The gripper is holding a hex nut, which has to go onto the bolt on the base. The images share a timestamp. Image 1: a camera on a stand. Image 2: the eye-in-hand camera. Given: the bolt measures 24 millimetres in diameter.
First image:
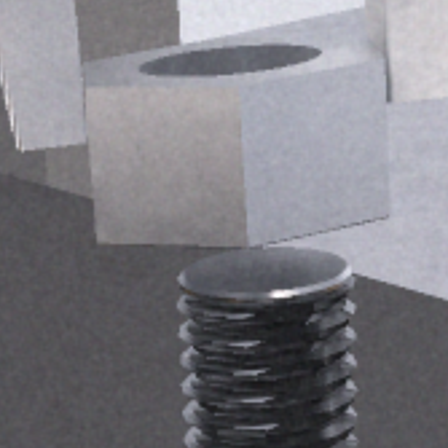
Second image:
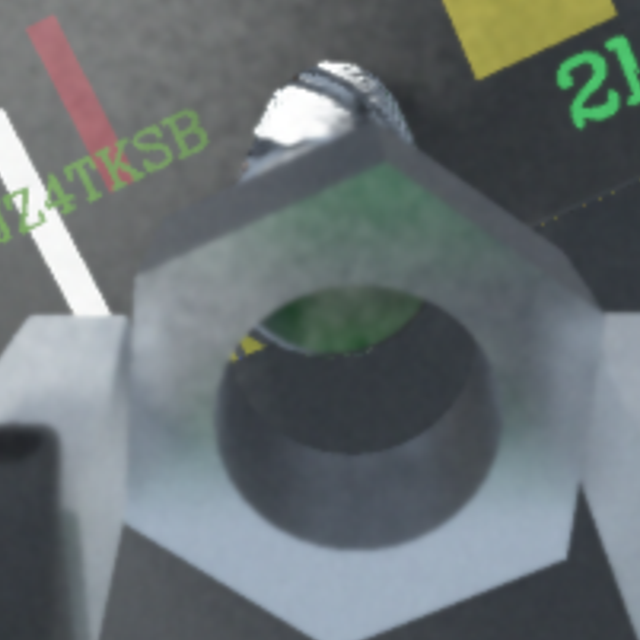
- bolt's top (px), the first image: (264, 269)
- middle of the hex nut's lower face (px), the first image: (238, 214)
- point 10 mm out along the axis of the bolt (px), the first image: (262, 194)
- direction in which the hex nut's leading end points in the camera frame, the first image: [0.10, 0.91, 0.39]
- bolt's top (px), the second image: (331, 249)
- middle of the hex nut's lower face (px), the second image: (352, 342)
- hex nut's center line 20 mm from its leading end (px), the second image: (358, 421)
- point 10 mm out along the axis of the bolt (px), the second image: (330, 273)
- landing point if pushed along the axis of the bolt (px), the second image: (351, 326)
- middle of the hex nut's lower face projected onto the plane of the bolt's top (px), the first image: (239, 255)

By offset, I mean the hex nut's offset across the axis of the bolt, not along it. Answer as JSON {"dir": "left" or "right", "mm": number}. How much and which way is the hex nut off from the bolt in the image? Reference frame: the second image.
{"dir": "right", "mm": 2.2}

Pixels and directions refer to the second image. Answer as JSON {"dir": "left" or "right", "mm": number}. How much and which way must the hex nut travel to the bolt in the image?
{"dir": "left", "mm": 2.2}

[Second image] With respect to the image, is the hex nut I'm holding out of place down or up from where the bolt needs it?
down

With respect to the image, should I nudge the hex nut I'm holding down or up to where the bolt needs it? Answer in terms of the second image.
up

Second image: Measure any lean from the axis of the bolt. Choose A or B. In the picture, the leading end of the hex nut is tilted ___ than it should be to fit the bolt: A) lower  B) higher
B

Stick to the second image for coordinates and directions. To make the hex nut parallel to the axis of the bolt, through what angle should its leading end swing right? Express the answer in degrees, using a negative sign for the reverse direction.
+0.8

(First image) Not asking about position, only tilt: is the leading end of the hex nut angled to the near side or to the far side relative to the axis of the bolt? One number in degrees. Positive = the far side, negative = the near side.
-2.6

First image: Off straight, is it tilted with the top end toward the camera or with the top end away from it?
Top away
